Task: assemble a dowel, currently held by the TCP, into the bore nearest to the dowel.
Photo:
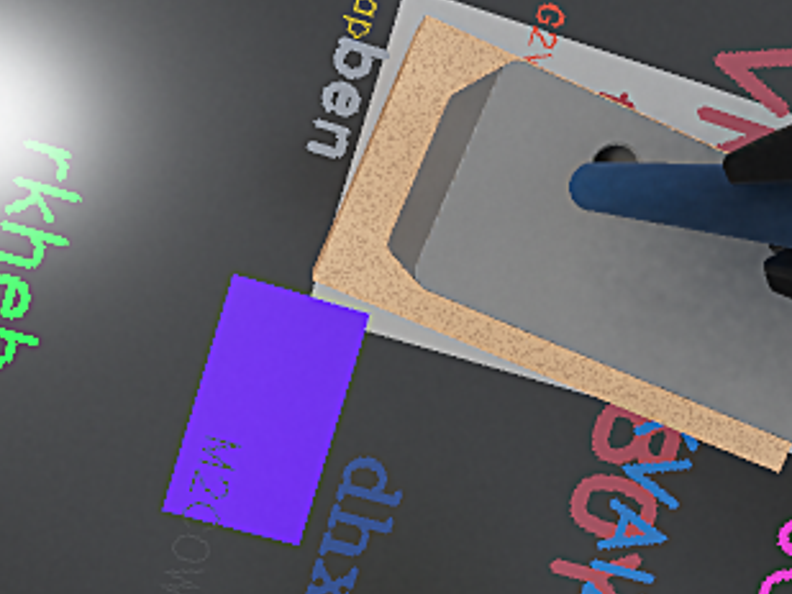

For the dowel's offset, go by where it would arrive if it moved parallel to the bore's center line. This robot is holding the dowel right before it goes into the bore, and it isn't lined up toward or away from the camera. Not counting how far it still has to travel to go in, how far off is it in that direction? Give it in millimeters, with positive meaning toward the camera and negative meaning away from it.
+6.0 mm

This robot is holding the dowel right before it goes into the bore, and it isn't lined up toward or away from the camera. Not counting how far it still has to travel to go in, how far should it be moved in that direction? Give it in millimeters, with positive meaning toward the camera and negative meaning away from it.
-6.0 mm

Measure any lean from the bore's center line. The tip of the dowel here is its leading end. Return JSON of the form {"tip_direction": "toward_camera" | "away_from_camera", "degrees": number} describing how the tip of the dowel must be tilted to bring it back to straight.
{"tip_direction": "away_from_camera", "degrees": 2}

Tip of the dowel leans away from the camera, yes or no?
No

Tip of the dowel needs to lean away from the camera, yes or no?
Yes

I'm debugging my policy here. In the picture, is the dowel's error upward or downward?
Downward

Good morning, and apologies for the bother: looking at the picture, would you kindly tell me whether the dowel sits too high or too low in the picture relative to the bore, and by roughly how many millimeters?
Too low, by 3.2 mm

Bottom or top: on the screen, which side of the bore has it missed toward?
bottom
